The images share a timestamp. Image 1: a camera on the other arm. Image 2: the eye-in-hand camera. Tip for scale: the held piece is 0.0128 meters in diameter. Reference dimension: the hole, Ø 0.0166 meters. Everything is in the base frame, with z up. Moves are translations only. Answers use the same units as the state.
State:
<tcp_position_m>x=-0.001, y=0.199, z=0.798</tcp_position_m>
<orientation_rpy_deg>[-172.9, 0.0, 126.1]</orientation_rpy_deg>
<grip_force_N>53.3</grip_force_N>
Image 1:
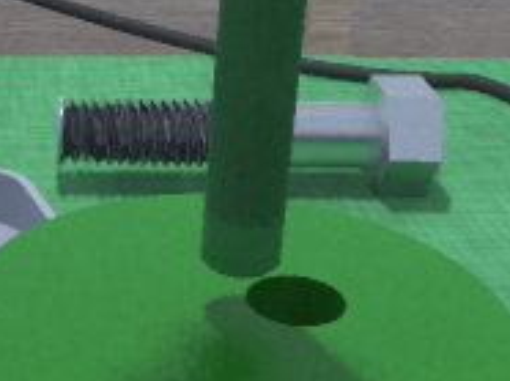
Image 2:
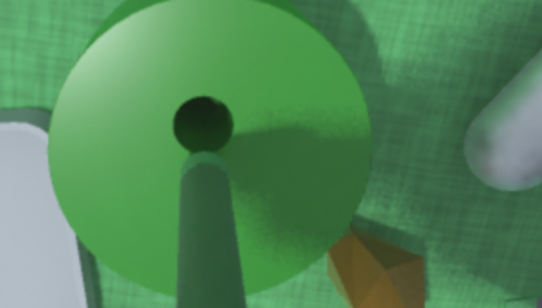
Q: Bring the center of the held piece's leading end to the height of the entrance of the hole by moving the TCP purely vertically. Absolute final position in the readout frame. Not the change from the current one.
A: x=-0.001, y=0.199, z=0.790

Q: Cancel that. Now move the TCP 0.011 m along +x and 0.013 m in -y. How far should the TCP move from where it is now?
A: x=0.011, y=-0.013, z=0.000
